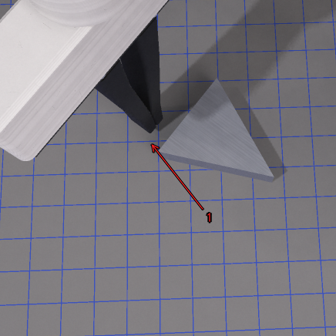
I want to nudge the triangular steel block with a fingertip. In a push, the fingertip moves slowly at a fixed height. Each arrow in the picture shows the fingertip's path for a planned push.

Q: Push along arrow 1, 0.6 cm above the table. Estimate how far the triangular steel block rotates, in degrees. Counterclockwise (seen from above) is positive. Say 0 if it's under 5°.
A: -17
